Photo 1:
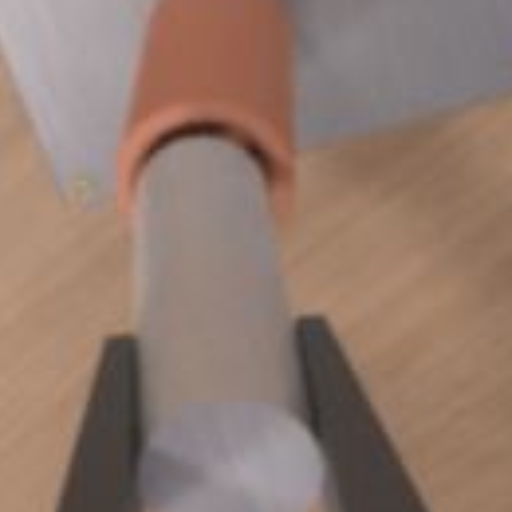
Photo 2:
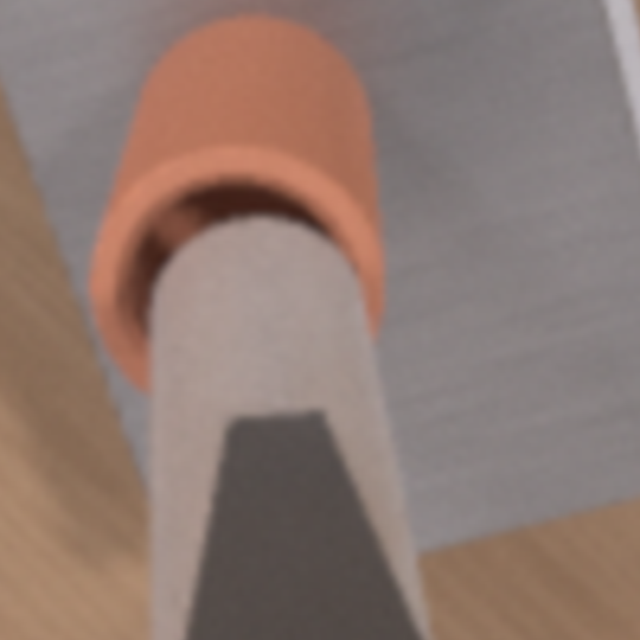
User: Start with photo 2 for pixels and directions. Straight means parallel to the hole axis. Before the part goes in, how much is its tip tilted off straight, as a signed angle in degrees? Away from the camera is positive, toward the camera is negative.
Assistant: -5°
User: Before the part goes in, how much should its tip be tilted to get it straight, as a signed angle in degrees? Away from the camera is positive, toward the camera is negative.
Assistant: +5°
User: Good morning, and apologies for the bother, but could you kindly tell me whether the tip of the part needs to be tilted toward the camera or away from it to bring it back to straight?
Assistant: Away
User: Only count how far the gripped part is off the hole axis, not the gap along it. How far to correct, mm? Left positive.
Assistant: 2.3 mm
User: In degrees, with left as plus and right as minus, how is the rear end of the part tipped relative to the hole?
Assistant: -4°
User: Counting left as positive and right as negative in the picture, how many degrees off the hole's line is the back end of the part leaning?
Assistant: -4°
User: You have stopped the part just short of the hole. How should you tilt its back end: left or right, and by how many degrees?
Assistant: Left, 4°
